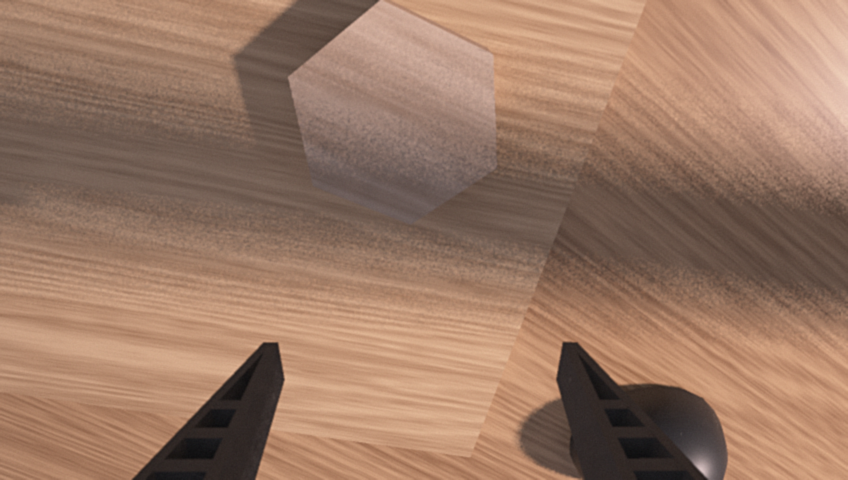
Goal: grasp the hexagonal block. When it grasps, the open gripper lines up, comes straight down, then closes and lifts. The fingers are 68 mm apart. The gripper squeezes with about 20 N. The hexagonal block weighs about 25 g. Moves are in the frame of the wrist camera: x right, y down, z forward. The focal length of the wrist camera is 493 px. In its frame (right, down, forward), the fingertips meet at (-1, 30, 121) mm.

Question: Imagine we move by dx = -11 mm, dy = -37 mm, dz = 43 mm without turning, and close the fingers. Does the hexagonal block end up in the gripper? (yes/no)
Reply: no

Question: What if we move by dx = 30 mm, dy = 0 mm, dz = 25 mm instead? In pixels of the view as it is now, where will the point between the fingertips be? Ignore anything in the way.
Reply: (523, 340)
